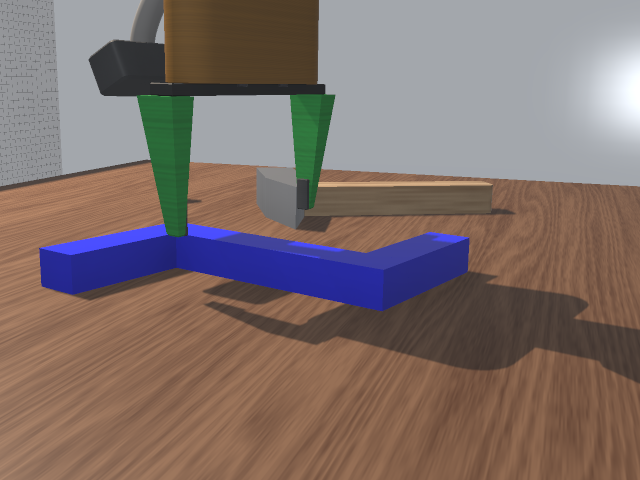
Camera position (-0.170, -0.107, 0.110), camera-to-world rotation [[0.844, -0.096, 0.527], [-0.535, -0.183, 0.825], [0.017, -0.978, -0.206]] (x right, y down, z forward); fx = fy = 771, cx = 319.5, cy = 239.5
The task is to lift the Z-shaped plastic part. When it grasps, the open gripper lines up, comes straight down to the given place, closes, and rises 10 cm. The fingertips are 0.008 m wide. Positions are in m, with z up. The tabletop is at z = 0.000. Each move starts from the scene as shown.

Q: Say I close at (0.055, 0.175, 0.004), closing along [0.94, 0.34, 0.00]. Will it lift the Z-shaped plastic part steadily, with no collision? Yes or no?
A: No

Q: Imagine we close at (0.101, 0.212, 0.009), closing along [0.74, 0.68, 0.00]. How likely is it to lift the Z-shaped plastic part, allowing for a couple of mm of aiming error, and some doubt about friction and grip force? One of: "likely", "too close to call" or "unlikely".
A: too close to call

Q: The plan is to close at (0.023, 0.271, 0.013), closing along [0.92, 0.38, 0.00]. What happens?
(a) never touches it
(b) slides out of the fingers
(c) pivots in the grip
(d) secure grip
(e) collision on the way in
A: d

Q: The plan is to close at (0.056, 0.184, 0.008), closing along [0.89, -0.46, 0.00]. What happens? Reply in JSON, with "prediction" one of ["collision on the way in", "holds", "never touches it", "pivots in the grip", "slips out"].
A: {"prediction": "slips out"}

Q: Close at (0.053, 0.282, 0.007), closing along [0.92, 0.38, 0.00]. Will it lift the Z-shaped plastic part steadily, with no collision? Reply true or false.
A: true

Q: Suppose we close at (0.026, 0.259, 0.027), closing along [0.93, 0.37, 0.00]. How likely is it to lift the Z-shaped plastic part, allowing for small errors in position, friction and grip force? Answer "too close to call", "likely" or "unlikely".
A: unlikely
